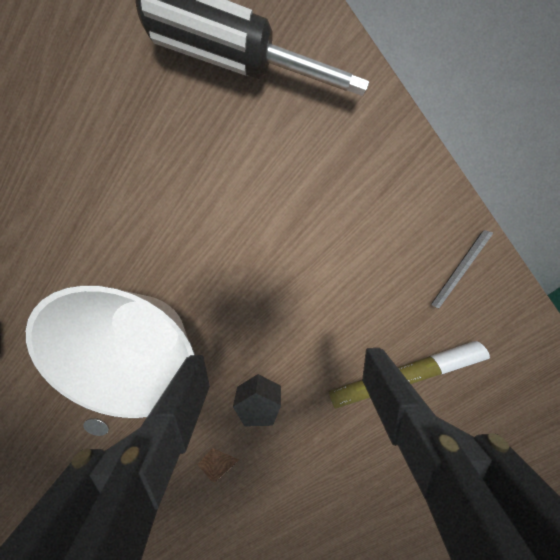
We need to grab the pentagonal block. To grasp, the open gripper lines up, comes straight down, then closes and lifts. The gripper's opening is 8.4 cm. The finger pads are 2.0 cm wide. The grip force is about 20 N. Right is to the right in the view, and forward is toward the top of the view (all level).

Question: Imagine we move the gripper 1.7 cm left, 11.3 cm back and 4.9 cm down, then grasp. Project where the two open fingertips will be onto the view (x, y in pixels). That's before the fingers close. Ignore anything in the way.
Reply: (219, 426) and (308, 422)

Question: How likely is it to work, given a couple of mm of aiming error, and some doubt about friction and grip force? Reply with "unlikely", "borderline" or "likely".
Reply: borderline
